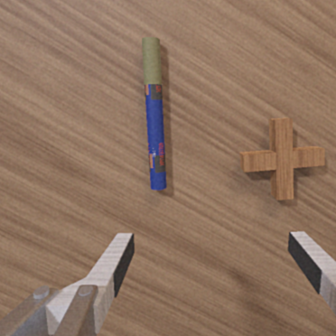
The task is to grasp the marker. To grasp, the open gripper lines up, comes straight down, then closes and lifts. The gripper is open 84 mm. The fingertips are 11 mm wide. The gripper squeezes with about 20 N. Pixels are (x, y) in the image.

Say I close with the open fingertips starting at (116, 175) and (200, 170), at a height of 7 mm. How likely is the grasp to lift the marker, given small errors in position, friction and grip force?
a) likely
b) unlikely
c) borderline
a
